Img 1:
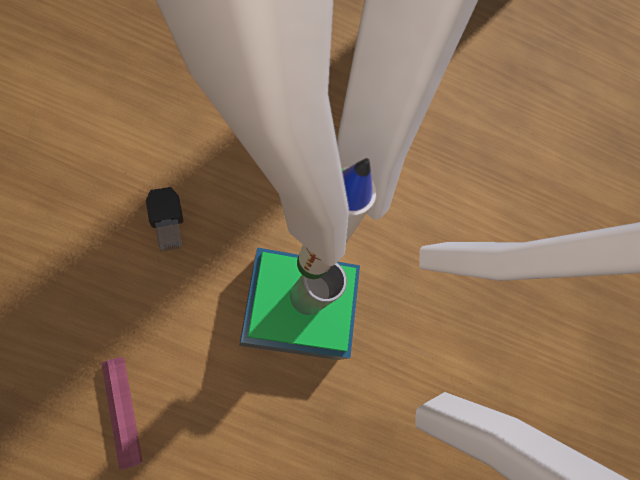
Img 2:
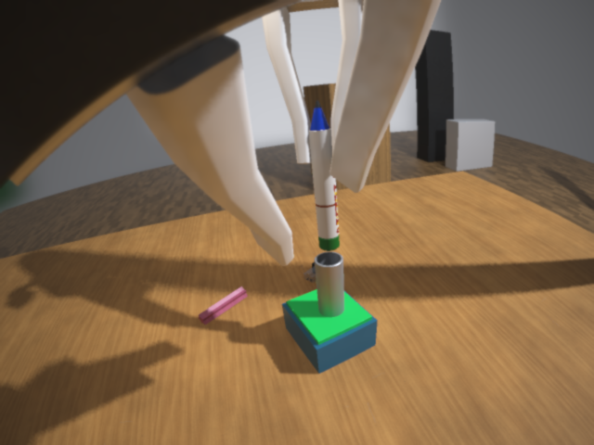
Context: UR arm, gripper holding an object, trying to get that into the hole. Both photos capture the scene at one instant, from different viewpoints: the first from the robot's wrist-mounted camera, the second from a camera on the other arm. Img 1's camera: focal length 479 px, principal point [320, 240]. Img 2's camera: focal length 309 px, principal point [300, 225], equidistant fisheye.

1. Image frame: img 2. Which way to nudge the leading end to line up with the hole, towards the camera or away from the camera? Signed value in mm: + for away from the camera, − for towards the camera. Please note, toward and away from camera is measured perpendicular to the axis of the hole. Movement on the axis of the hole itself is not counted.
-8.4
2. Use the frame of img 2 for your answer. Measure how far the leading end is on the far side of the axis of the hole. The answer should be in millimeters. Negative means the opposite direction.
8.4
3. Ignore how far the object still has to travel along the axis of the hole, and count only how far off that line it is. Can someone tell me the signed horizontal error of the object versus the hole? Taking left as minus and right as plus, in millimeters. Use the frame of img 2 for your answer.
+1.0 mm
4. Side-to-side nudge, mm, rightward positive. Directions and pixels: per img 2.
-1.0 mm
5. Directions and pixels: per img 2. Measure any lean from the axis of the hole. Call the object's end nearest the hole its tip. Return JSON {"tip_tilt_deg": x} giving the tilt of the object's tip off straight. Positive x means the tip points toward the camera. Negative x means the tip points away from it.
{"tip_tilt_deg": 3}
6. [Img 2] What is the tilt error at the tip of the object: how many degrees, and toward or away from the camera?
3° toward the camera
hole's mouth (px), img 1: [325, 280]
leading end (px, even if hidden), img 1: [312, 263]
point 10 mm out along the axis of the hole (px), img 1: [330, 275]
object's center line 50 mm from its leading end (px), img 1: [334, 223]
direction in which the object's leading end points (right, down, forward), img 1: [-0.15, 0.30, 0.94]
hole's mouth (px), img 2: [328, 258]
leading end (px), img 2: [329, 247]
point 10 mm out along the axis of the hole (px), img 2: [327, 244]
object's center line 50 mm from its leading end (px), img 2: [323, 171]
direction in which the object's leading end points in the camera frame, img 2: [0.10, 0.92, 0.38]
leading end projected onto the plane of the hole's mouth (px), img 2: [329, 251]
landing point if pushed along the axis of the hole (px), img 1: [311, 265]
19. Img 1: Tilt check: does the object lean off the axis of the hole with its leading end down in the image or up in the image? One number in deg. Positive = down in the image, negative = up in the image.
2
